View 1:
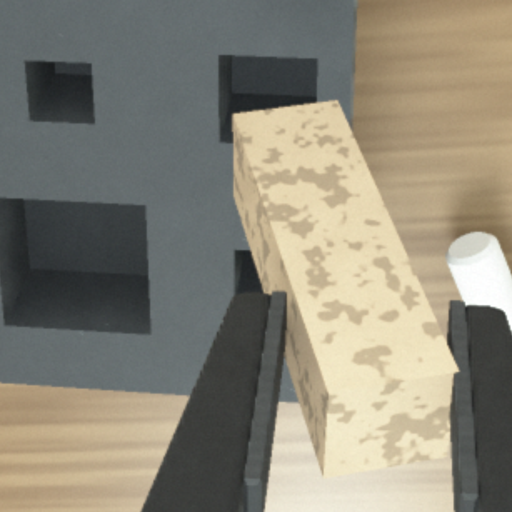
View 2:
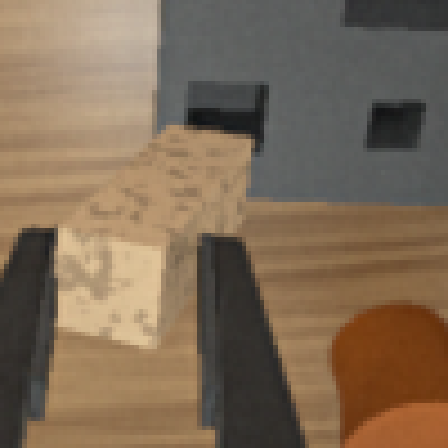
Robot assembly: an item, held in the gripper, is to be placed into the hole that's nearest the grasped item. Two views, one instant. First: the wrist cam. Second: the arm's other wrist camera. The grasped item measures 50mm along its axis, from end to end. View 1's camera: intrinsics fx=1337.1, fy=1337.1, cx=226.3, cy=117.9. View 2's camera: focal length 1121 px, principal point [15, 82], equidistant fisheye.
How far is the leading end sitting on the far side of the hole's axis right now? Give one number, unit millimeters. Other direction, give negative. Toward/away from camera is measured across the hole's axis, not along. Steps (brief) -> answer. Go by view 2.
View 2: leading end at [207, 172], hole at [225, 118]
View 1: leading end at [284, 148], hole at [267, 101]
Let g be the gap along the axis, d the offset away from view 2's camera, and s the offset to the right in view 2
s ≈ -4.1 mm
In view 2 it looks 8.9 mm out along the axis: 0.48 g + 0.88 d + 0.02 s = 8.9
In view 1 it looks 6.0 mm out along the axis: 0.45 g - 0.85 d + 0.28 s = 6.0
Solving: g = 17.3 mm, d = 0.8 mm
So: 0.8

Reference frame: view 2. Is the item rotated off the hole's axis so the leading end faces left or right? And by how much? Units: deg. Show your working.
Leading end at [207, 172]
50 mm back along its center line: [106, 289]
If it were straight, that would be at [217, 364]
The difference has a component of 103.7 px left
At about 7.44 px/mm, that's 103.7 / 7.44 = 13.9 mm
Its tail end leans asin(13.9 / 50) = 16° that way, so its leading end points right
So: Right, 16°

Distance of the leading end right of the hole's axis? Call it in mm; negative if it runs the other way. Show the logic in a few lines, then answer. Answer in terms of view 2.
Leading end at [207, 172], hole at [225, 118]
Gap along the axis ≈ 17.2 mm
Pushed straight in, it lands at [204, 123]
Its miss has a component of 22.0 px left
Scale that way ≈ 5.37 px/mm
Offset = 22.0 / 5.37 = 4.1 mm
So: -4.1

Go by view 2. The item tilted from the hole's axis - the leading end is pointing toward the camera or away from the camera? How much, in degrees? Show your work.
Leading end at [207, 172]
50 mm back along its center line: [106, 289]
If it were straight, that would be at [217, 364]
The difference has a component of 66.7 px toward the camera
At about 5.74 px/mm, that's 66.7 / 5.74 = 11.6 mm
Its tail end leans asin(11.6 / 50) = 13° that way, so its leading end points away from the camera
So: Away, 13°

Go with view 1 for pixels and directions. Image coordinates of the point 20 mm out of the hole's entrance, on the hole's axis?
[254, 164]

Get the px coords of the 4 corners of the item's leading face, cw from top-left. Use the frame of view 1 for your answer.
[232, 113], [337, 100], [333, 181], [233, 195]

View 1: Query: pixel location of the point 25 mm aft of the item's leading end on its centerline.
[331, 271]

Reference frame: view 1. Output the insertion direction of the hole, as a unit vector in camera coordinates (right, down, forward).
[0.12, -0.45, 0.88]

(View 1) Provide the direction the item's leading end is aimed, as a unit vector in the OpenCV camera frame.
[-0.20, -0.60, 0.77]

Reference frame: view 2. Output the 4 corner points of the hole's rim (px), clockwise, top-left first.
[187, 80], [269, 84], [261, 155], [182, 151]

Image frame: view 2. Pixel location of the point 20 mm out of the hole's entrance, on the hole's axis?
[231, 175]

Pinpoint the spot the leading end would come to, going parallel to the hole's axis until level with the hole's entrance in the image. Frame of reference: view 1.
[293, 95]
